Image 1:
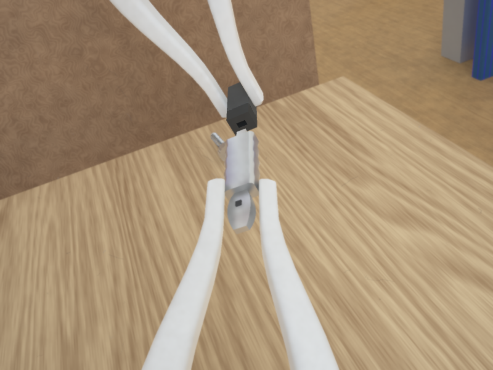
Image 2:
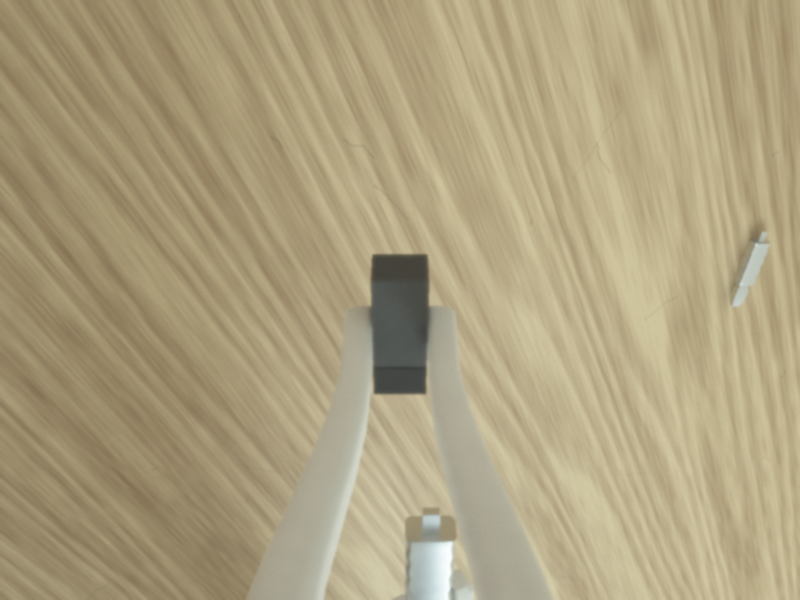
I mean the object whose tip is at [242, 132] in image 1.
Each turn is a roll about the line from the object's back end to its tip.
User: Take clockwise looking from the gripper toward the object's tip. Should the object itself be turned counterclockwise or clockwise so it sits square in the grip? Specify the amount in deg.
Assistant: Clockwise, 26°
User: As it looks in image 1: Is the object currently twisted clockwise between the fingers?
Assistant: No
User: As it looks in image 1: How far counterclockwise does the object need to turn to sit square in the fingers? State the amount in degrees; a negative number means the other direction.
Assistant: -26
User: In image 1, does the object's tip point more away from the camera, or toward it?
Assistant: Away
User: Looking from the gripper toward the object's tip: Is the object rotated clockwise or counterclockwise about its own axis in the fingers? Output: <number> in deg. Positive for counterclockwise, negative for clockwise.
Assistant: 26
